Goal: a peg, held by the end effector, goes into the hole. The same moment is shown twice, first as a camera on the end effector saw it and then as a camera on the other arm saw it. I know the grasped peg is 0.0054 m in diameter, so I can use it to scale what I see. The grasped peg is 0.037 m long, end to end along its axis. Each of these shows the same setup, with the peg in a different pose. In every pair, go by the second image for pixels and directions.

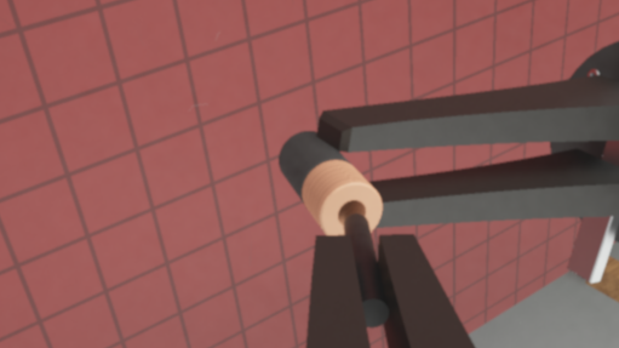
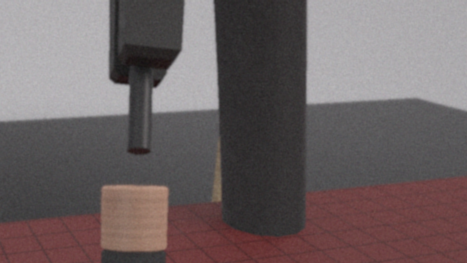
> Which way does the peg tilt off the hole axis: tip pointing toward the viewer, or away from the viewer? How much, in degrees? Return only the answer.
Toward, 17 degrees
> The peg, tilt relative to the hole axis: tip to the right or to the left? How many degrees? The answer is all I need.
0 degrees
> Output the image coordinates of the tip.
(139, 151)

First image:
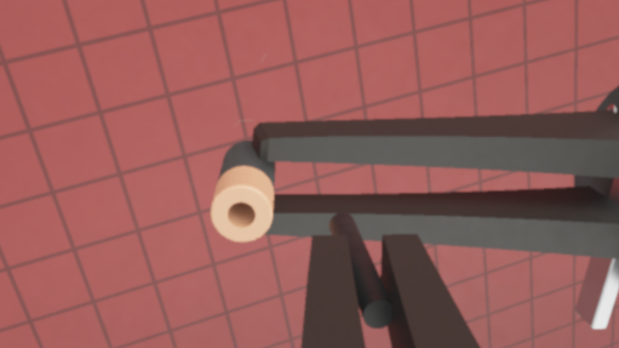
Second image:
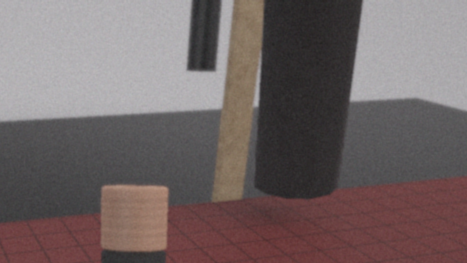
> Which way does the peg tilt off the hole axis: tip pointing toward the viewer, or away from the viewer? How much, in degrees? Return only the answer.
Away, 6 degrees
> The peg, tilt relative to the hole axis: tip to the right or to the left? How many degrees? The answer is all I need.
Left, 2 degrees
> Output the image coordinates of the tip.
(201, 71)

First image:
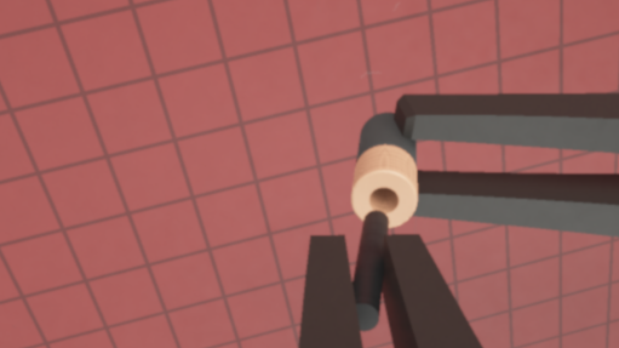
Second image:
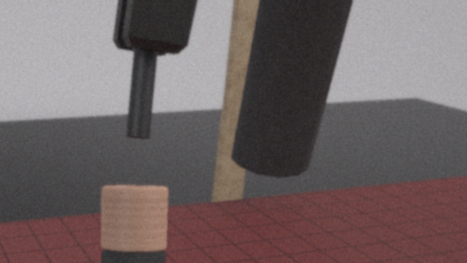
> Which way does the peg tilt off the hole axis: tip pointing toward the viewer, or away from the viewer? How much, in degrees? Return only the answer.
Toward, 2 degrees
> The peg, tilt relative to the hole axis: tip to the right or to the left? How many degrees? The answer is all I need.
Left, 4 degrees
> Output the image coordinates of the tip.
(137, 137)

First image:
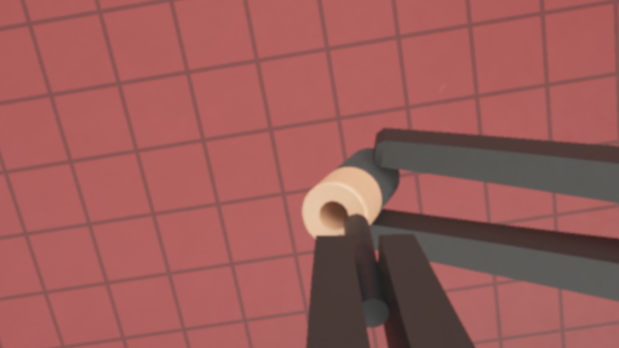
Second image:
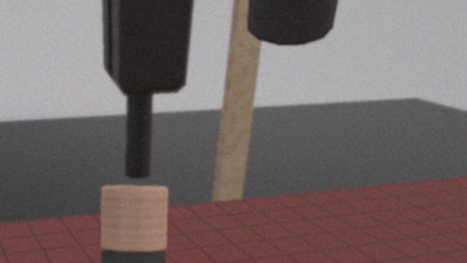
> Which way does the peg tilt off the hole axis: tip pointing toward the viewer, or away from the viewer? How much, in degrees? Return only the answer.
Away, 20 degrees
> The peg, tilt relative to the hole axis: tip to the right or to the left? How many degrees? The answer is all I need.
0 degrees
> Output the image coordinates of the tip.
(137, 174)

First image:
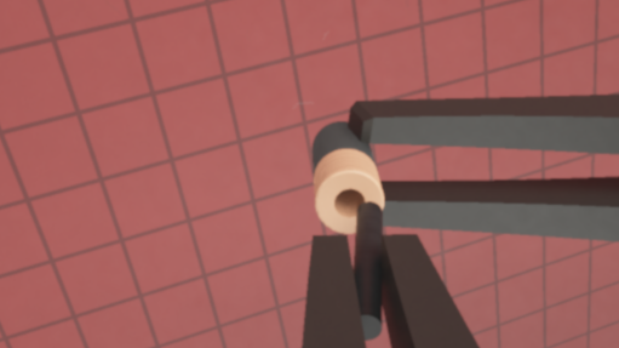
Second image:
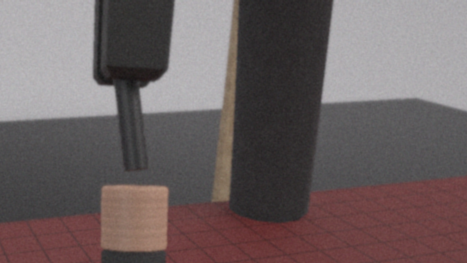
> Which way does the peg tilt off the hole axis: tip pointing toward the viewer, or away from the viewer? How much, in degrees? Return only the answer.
Toward, 4 degrees
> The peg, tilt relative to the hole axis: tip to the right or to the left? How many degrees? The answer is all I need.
Right, 8 degrees
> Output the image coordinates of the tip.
(136, 169)
